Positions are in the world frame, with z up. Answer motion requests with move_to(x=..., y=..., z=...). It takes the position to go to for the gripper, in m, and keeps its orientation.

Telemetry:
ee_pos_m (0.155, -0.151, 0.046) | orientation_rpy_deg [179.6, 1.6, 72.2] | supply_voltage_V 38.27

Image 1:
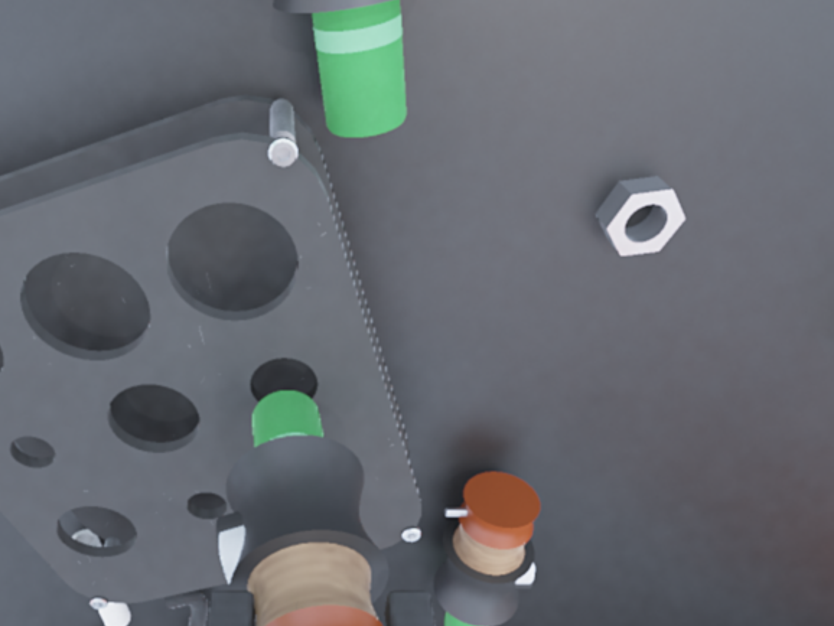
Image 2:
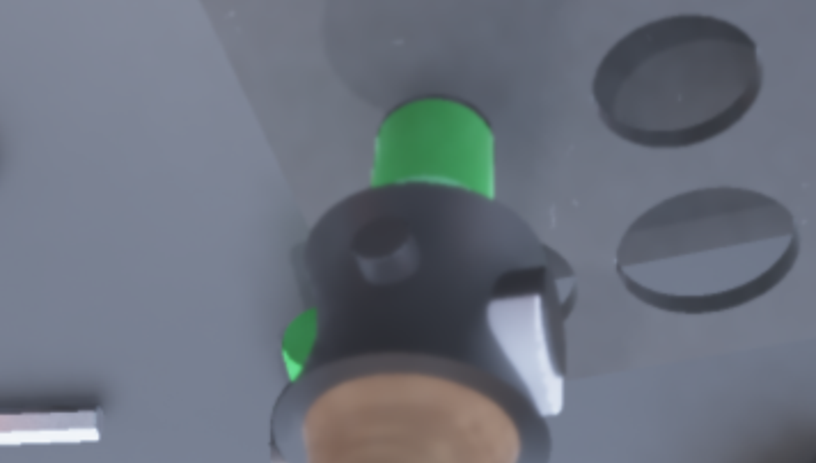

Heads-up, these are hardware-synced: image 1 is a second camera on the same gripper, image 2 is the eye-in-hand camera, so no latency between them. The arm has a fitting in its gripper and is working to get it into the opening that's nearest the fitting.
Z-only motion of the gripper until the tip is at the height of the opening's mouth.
move_to(x=0.155, y=-0.151, z=0.040)
